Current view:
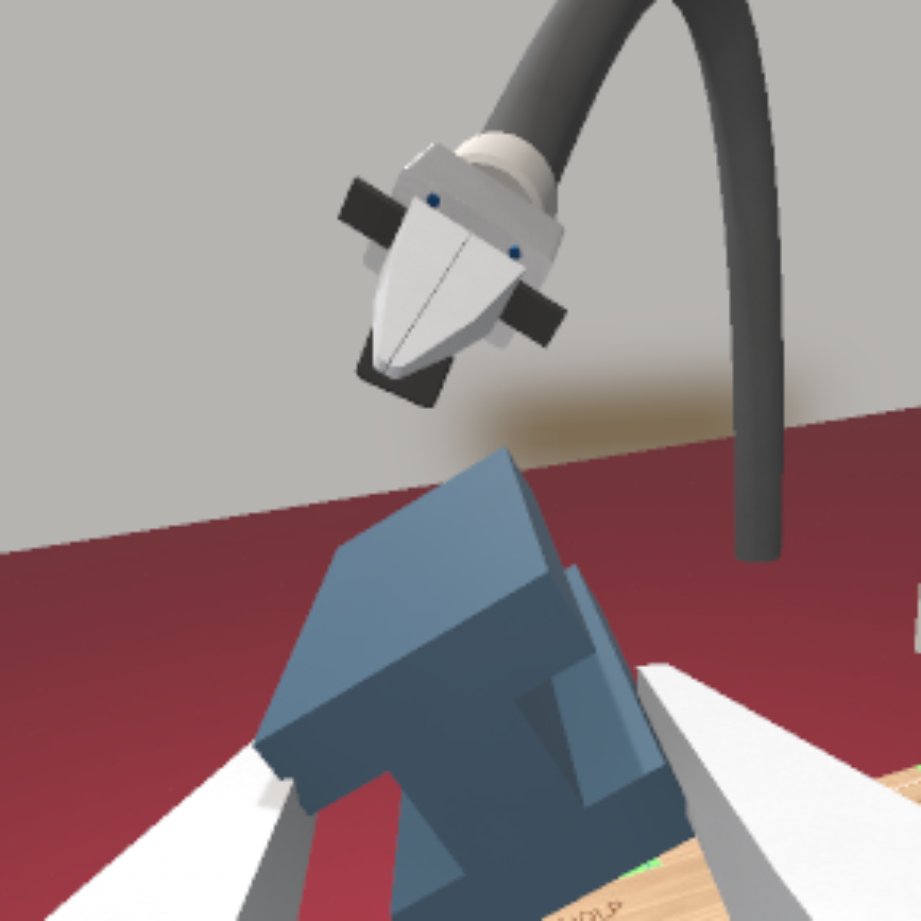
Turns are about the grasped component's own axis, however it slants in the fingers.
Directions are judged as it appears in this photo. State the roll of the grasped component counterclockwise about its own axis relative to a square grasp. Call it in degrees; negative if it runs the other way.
26.0

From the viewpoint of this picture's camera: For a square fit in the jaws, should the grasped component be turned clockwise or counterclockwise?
clockwise

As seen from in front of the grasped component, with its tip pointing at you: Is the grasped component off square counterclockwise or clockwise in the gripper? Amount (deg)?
26.0° clockwise
